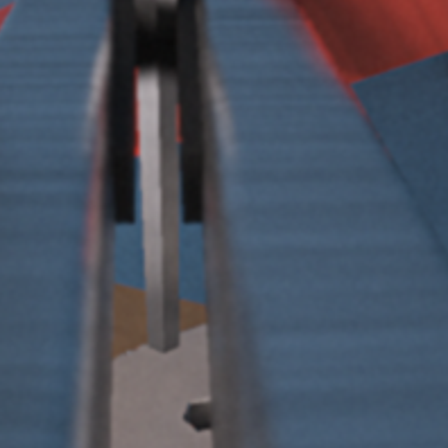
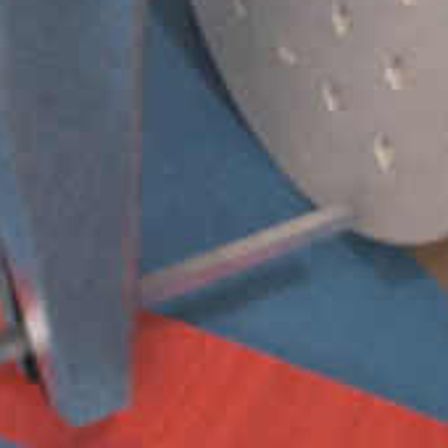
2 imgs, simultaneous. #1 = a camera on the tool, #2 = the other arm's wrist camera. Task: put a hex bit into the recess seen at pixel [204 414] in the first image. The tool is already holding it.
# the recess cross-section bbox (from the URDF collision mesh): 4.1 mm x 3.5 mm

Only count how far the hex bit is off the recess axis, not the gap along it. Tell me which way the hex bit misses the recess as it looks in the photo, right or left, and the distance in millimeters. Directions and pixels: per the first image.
Left, 4 millimeters
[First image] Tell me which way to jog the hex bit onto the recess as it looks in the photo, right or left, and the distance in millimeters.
Right, 4 millimeters
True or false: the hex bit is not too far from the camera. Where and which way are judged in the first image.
False
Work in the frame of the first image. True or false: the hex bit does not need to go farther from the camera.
True
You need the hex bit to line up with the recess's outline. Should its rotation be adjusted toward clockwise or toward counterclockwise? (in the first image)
It should be adjusted toward clockwise.
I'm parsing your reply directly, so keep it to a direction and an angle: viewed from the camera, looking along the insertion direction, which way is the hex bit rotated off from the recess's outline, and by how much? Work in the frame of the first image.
counterclockwise 18.9°
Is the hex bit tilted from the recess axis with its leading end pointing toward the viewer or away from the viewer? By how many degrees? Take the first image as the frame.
0.2° away
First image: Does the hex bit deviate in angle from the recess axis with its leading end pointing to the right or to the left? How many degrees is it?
0.6° right
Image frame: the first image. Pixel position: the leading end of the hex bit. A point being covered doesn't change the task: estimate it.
(163, 341)
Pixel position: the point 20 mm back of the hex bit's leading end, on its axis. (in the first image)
(160, 192)
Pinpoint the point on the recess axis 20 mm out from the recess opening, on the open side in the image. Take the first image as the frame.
(209, 282)
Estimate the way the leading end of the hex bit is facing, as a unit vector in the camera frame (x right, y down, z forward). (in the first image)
[0.01, 0.78, 0.63]
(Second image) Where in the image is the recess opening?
(385, 152)
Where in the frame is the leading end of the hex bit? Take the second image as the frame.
(353, 212)
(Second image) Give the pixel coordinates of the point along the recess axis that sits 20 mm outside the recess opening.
(235, 206)
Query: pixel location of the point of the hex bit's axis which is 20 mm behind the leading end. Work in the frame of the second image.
(196, 272)
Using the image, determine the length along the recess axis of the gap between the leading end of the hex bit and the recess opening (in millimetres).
7
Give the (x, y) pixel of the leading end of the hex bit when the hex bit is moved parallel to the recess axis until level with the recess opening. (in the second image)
(407, 191)
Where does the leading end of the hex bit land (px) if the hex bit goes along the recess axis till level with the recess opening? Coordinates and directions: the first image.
(164, 387)
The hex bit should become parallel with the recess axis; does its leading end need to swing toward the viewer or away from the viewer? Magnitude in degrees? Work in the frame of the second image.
0.6° toward
